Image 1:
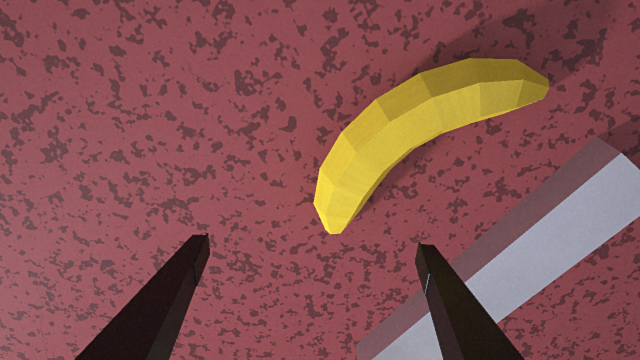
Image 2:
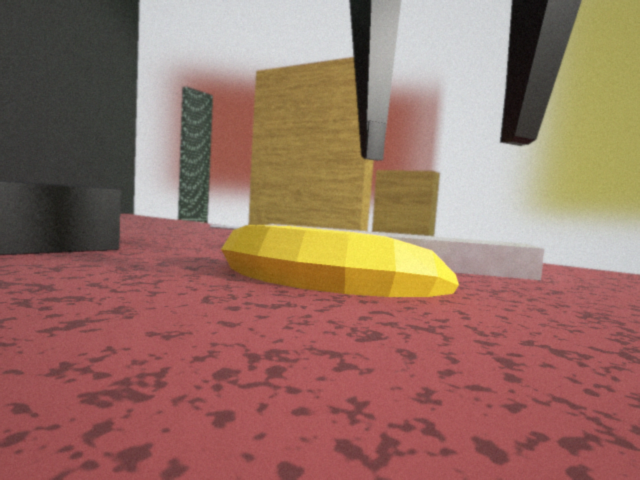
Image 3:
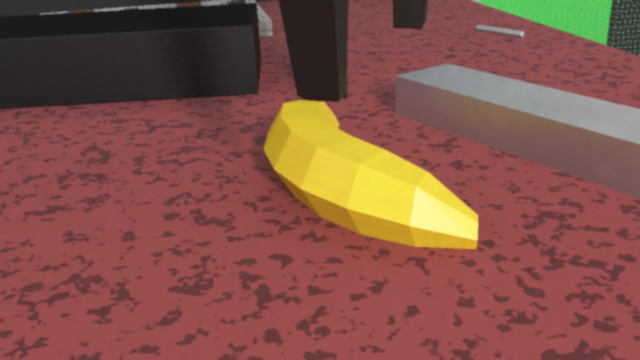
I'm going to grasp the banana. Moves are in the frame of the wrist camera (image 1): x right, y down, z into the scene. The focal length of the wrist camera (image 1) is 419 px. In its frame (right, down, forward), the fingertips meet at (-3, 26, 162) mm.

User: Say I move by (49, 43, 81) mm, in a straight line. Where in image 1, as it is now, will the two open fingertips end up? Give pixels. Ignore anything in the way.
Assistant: (330, 296) and (468, 302)

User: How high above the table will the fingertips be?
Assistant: 10 mm

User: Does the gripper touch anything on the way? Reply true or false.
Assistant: true
